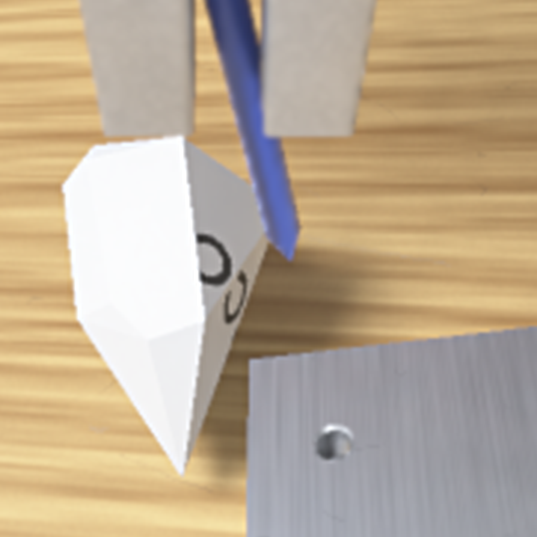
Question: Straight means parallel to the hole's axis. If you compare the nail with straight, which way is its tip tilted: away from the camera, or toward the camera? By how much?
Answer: Away from the camera, 13 degrees

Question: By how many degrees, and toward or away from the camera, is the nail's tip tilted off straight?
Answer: 13 degrees, away from the camera.
